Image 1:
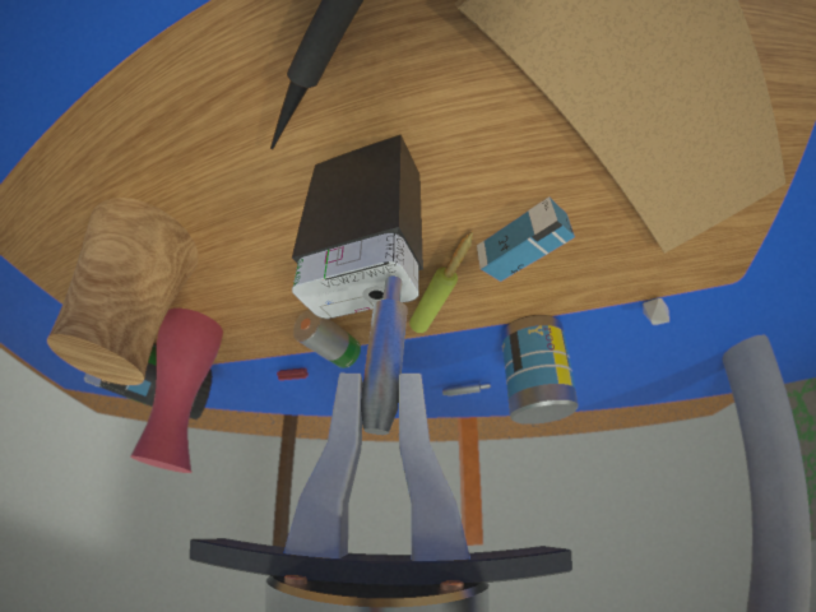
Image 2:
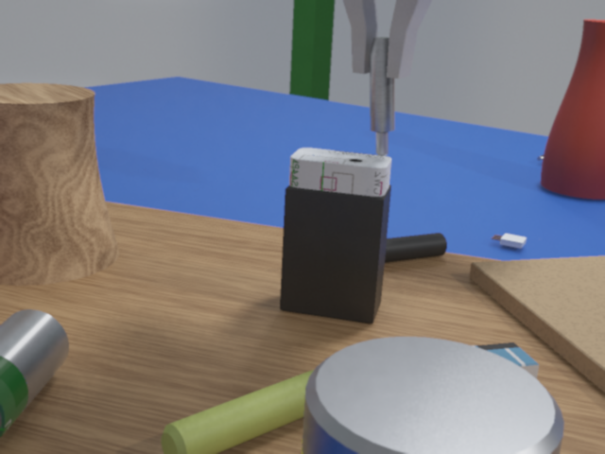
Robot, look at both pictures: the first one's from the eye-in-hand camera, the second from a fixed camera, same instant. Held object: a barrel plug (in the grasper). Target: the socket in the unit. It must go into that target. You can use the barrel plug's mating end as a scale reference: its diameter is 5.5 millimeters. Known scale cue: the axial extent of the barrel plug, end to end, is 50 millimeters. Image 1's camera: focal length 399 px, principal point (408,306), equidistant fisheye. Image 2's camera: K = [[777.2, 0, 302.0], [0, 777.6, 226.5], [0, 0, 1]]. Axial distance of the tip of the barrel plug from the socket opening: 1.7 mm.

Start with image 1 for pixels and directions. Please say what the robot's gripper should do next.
Tilt the barrel plug's tail end 4.5 deg right and 2.4 deg toward the camera, pivoting on its tip. Shift the barrel plug 5.6 mm left and 11.9 mm away from the camera. Then push it straight in.
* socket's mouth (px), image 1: (376,294)
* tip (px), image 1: (394,279)
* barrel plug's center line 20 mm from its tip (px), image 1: (387,334)
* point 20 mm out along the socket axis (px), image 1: (374,345)
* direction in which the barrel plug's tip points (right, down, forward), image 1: [0.08, -0.86, 0.51]
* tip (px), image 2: (382,155)
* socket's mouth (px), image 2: (355,160)
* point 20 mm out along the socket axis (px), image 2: (359,114)
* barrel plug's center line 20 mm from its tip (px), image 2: (382,108)
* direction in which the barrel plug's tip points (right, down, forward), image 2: [0.04, 0.95, 0.30]
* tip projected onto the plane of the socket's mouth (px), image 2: (382,158)
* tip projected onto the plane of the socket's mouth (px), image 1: (394,274)
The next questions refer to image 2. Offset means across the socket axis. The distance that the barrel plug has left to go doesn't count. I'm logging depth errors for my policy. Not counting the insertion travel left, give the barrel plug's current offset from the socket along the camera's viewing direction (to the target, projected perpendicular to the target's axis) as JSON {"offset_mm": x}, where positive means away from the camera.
{"offset_mm": 7.0}
